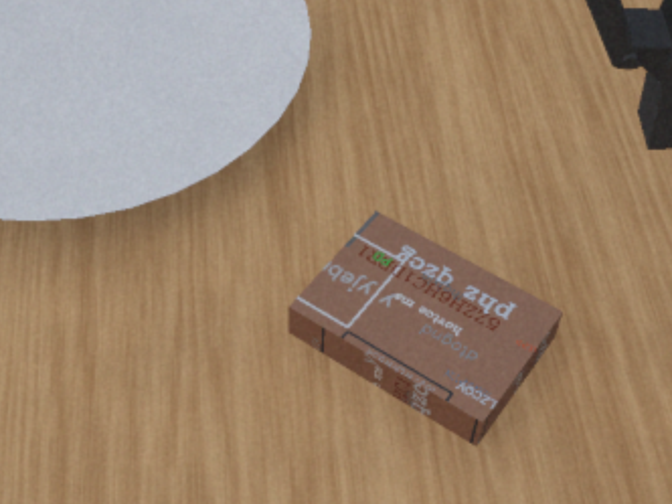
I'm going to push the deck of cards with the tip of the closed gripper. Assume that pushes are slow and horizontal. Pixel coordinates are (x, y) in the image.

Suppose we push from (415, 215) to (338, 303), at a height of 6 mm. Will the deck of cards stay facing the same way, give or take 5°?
No.
